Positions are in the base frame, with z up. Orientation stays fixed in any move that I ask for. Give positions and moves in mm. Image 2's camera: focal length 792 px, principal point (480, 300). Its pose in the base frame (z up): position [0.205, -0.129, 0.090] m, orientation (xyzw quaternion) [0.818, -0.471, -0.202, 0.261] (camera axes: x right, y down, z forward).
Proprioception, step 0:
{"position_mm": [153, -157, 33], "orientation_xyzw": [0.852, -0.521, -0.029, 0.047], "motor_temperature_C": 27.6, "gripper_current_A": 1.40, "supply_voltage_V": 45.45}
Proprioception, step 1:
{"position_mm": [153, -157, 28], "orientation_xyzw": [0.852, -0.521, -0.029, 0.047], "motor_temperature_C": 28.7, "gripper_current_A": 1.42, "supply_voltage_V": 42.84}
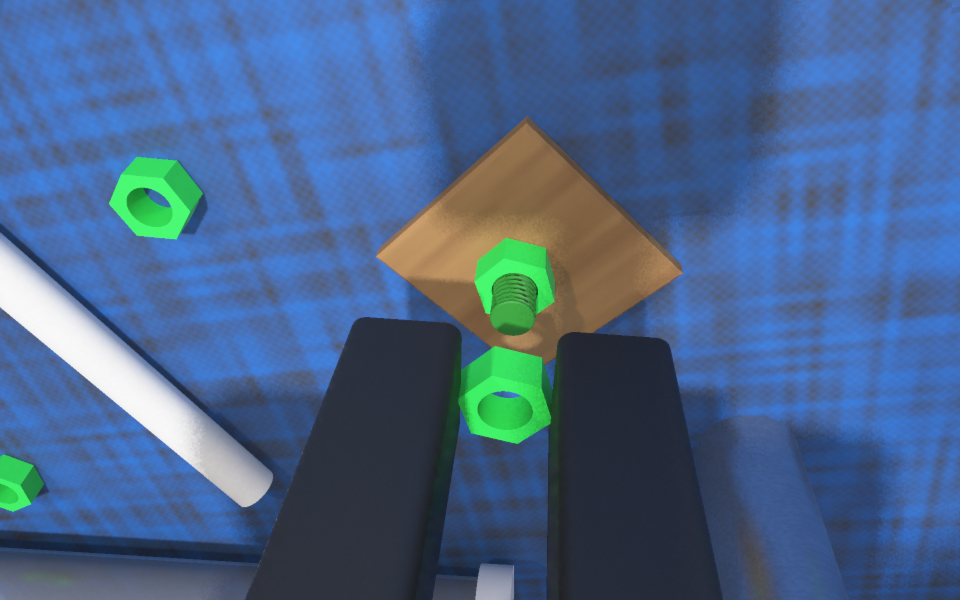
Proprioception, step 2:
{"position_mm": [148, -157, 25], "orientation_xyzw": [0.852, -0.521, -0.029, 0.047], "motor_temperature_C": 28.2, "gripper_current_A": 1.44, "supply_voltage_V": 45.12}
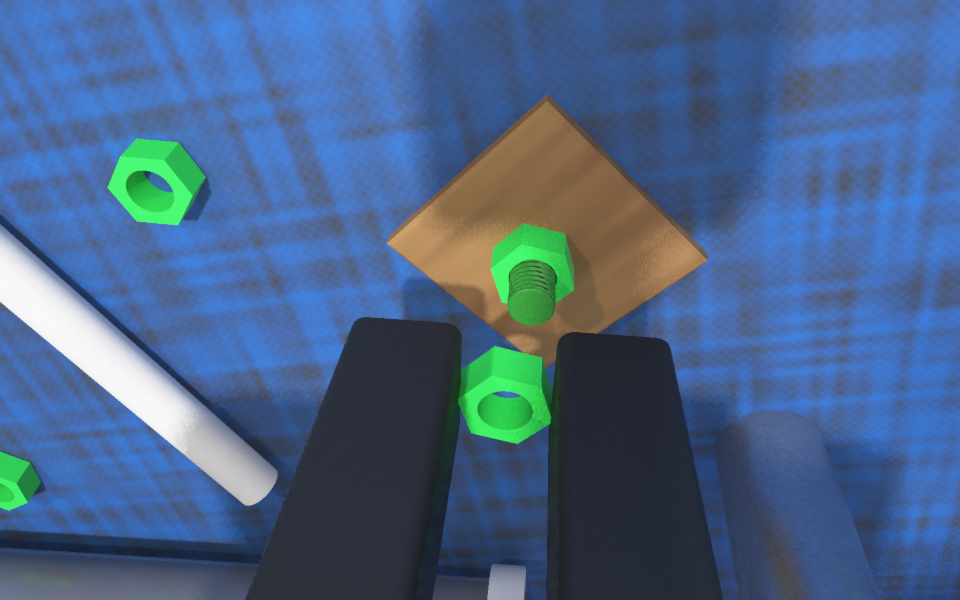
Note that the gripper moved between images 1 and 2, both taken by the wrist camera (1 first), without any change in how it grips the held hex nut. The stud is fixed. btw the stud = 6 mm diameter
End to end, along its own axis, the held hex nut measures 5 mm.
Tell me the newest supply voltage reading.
45.12 V

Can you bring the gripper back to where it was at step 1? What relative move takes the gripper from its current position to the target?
[5, 0, 3]

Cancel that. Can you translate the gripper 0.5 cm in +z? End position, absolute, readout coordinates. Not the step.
[148, -157, 30]
